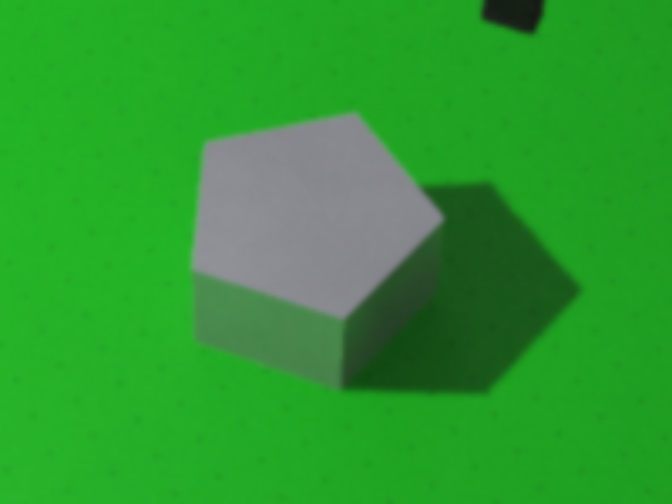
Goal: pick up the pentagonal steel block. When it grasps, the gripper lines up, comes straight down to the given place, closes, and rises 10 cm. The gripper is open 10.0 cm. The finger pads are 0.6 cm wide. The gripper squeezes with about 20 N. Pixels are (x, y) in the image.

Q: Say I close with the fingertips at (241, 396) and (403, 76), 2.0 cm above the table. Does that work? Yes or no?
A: Yes
